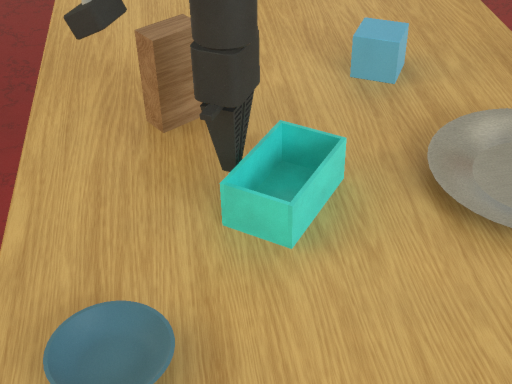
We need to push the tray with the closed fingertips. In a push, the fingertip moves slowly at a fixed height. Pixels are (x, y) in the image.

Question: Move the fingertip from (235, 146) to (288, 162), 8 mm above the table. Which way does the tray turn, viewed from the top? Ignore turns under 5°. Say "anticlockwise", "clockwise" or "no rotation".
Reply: clockwise
